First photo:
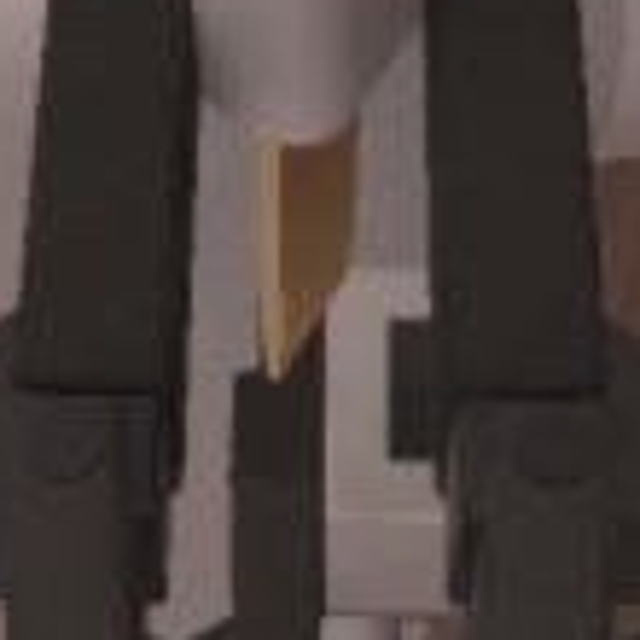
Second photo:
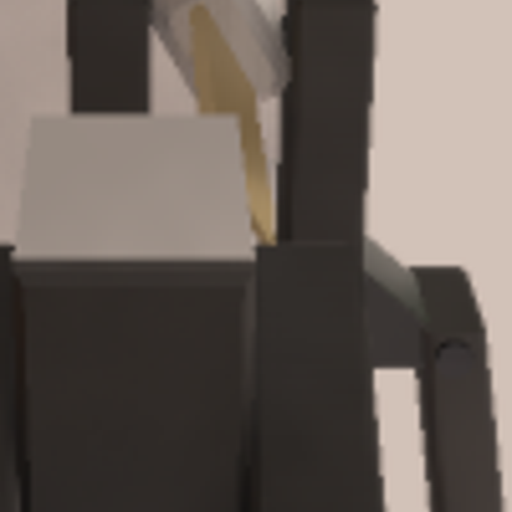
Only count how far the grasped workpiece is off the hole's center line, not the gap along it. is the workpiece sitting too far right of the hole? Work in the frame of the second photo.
yes
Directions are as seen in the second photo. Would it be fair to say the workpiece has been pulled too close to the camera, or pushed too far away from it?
pushed
